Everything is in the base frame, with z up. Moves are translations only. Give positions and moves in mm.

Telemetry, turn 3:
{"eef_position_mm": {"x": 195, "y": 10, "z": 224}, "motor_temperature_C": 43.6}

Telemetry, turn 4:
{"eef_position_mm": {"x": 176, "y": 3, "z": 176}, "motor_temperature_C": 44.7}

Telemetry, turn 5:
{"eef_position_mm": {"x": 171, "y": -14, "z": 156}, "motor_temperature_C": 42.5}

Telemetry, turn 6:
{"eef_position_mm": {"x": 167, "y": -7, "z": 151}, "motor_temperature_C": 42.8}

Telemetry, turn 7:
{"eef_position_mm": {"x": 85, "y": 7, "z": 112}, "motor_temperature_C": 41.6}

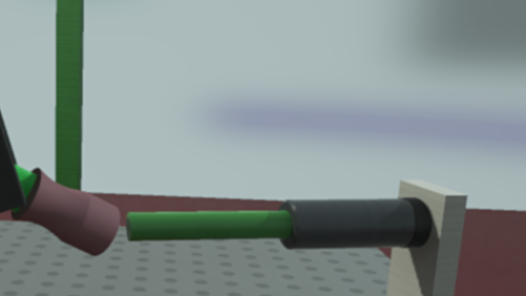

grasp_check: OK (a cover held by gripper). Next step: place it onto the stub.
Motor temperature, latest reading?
41.6 C

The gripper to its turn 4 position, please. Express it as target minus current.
{"x": 91, "y": -4, "z": 64}
